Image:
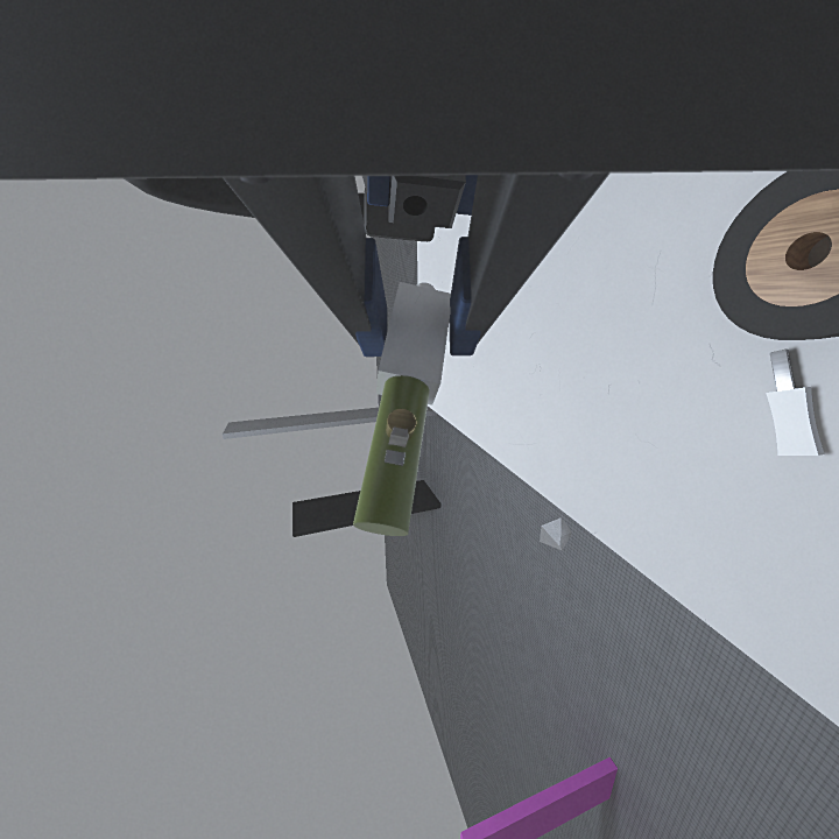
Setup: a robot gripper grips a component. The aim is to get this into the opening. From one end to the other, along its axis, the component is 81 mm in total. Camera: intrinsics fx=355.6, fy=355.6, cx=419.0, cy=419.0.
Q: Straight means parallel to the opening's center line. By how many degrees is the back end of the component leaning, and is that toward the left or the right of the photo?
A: 8.4°, toward the left.

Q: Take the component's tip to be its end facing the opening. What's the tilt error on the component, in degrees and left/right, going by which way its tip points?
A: 8.4° right

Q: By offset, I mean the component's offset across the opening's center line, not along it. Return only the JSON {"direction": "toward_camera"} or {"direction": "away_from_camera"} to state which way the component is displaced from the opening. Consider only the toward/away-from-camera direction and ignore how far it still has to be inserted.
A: {"direction": "away_from_camera"}

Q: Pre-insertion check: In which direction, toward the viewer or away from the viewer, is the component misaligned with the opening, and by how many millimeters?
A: Away from the viewer, 7.1 mm

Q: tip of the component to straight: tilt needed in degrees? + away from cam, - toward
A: -14.7°

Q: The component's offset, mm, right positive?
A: 3.0 mm

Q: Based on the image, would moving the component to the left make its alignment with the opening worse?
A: No
